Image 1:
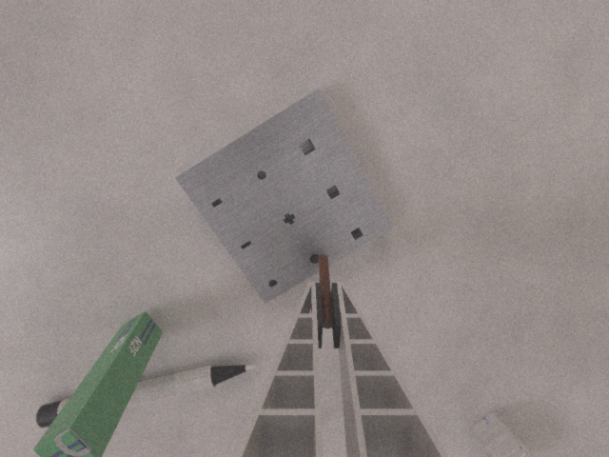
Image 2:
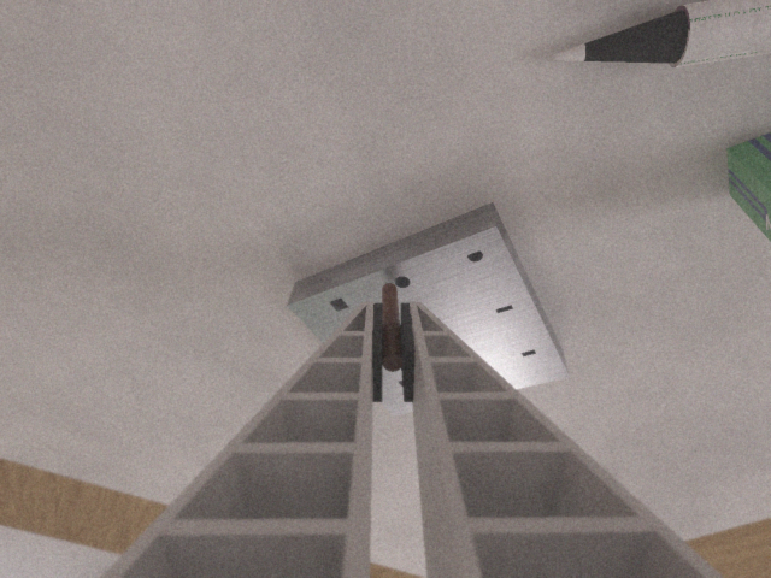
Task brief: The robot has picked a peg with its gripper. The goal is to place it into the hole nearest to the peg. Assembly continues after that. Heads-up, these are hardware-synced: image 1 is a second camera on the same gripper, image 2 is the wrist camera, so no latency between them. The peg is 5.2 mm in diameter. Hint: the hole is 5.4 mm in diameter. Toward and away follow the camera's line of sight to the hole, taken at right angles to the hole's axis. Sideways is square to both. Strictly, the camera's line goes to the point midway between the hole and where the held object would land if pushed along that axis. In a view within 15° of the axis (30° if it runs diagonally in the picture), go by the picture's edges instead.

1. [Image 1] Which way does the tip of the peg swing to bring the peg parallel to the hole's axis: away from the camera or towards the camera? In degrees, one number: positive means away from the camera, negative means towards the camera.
16
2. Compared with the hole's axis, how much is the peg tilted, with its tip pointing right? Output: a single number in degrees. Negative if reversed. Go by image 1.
12
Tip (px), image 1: (323, 258)
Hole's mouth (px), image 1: (314, 258)
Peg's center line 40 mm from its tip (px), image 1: (327, 317)
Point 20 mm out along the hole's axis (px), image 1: (320, 273)
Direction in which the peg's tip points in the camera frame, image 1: [0.00, -0.58, 0.82]
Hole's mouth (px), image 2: (402, 282)
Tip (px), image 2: (389, 289)
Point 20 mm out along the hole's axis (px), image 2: (397, 325)
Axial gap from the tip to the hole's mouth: 2.9 mm
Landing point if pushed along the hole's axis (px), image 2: (390, 284)
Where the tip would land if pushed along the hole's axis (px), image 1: (322, 256)
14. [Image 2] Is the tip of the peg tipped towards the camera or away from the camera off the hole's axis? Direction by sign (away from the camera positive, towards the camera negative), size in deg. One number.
19
